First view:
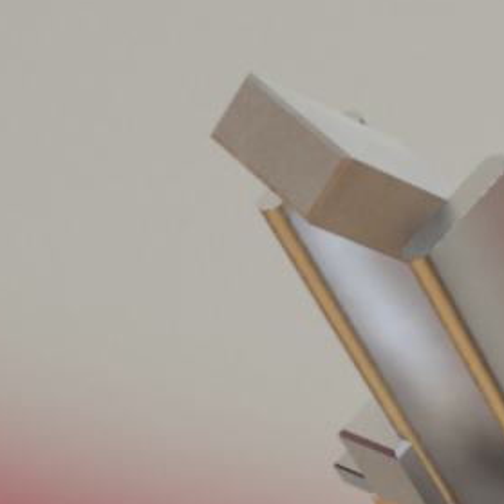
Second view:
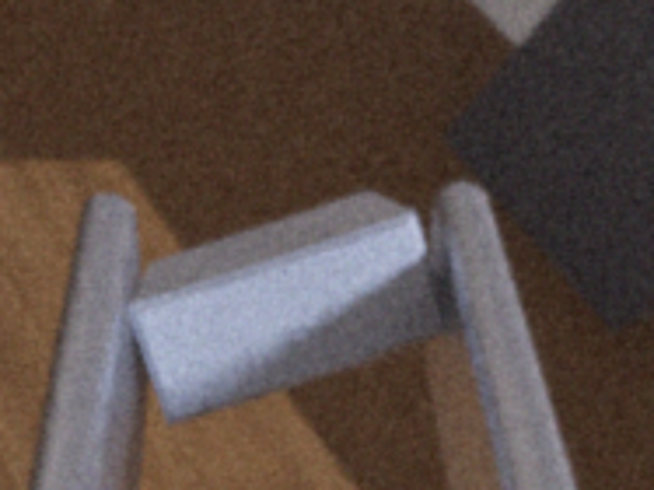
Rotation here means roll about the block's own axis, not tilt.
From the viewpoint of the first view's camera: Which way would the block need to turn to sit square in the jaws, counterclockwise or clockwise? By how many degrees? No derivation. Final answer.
counterclockwise, 17°
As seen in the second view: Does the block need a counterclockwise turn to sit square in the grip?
no
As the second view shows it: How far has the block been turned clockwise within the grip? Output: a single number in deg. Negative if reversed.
-17
